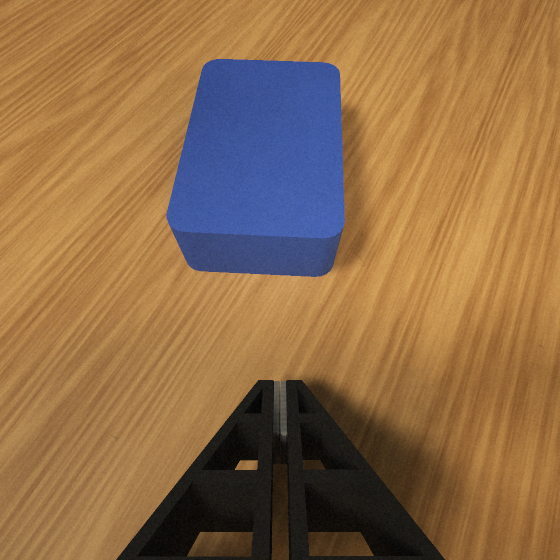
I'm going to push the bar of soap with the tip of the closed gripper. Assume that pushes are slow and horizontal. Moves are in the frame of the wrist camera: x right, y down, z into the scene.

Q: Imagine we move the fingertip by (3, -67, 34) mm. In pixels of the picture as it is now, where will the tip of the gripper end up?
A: (286, 188)

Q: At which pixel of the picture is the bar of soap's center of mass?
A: (265, 161)

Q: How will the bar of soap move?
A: It slides, and turns counterclockwise by about 10° (seen from above).
